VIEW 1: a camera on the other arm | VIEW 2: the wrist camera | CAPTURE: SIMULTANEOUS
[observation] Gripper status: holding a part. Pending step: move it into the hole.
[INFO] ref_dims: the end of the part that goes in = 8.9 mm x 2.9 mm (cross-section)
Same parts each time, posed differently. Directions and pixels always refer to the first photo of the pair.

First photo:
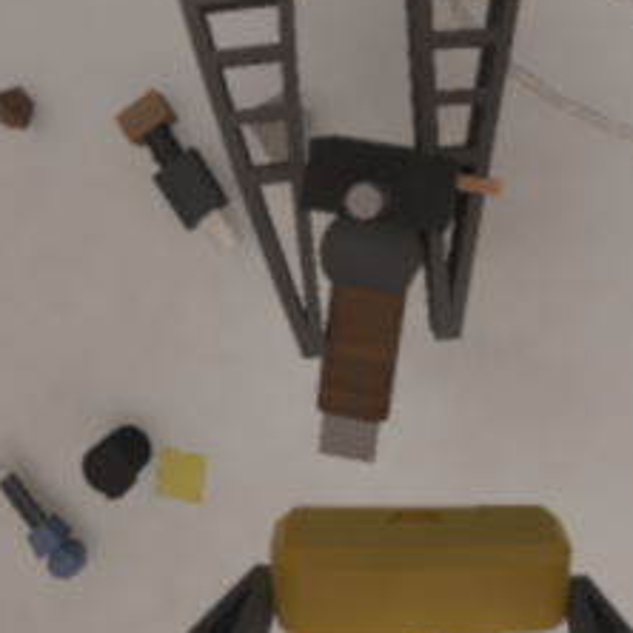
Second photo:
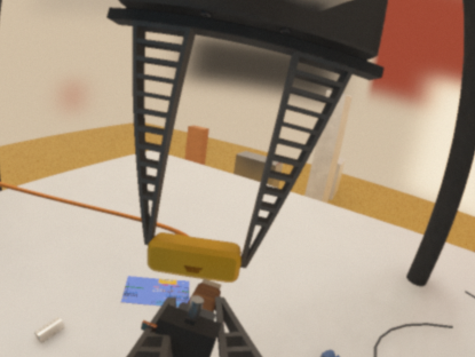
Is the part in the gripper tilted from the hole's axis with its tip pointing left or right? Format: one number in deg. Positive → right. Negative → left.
-7.0
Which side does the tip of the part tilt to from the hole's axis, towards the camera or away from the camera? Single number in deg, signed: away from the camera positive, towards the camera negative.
-0.2
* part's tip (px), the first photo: [347, 454]
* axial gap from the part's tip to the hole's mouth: 10.9 mm

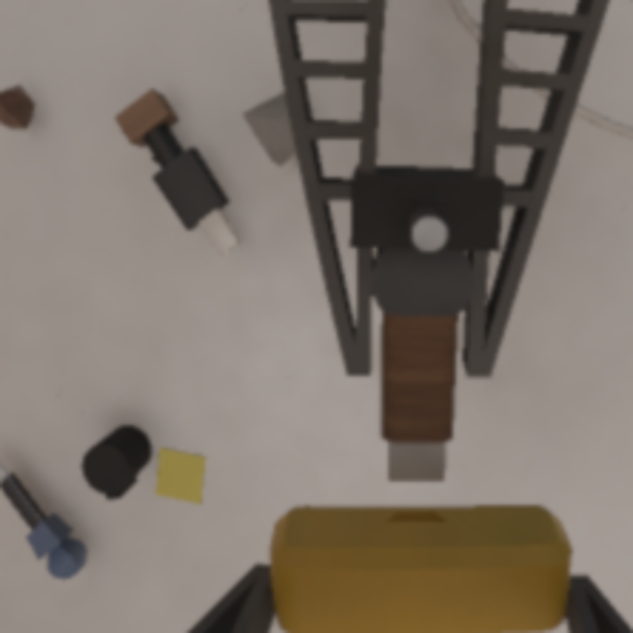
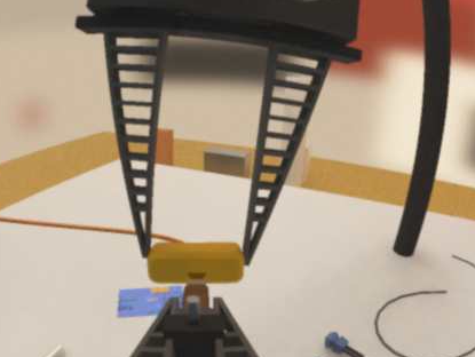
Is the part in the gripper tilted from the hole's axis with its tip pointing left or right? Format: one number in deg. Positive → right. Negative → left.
0.0
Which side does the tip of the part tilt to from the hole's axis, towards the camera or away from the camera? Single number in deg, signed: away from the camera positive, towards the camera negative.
0.0
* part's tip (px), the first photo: [416, 477]
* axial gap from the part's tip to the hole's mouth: 7.3 mm

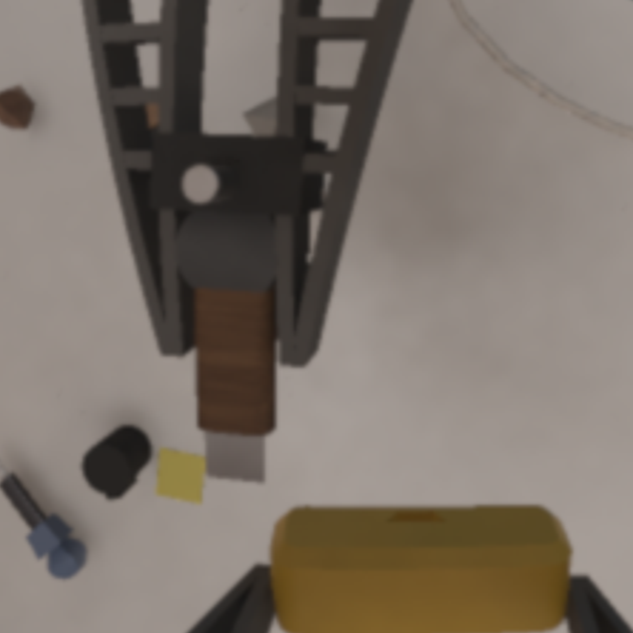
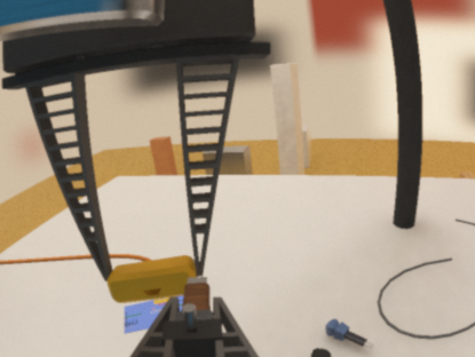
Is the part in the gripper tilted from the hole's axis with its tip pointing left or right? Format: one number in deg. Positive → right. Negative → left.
-2.3
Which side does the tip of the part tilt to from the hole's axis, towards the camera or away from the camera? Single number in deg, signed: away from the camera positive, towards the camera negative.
-5.1
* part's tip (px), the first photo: [238, 476]
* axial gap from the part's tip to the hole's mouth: 12.2 mm

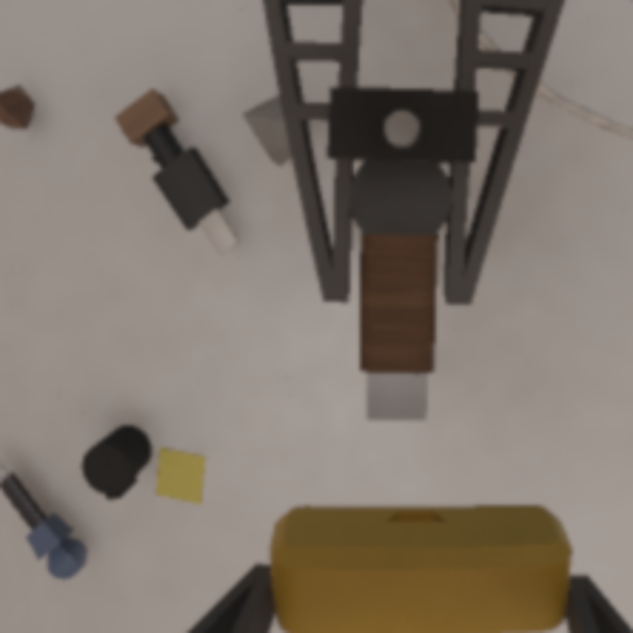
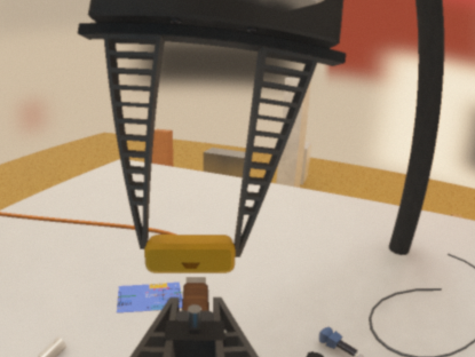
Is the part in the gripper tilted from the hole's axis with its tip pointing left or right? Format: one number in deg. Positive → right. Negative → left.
0.6
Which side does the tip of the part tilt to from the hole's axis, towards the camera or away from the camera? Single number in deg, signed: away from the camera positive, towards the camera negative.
-6.5
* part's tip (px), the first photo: [396, 417]
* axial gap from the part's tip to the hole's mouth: 18.2 mm

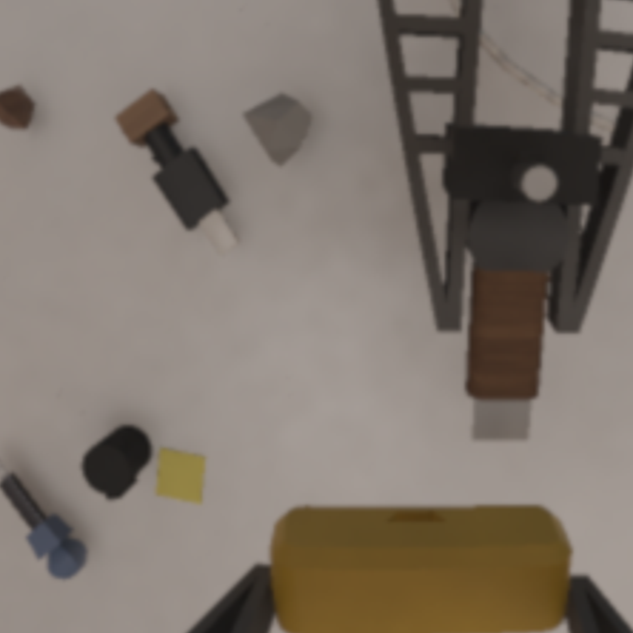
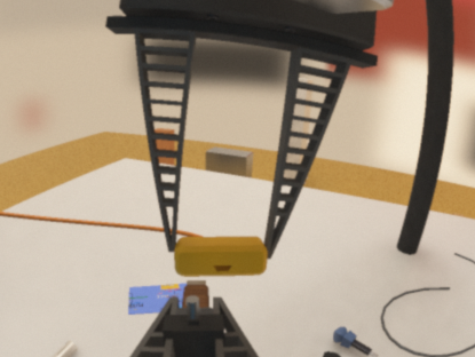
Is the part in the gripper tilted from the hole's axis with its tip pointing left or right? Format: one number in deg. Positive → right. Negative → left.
0.0
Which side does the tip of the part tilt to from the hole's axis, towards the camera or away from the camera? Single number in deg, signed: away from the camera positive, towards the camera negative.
0.0
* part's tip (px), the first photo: [498, 436]
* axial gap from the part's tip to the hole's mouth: 13.9 mm
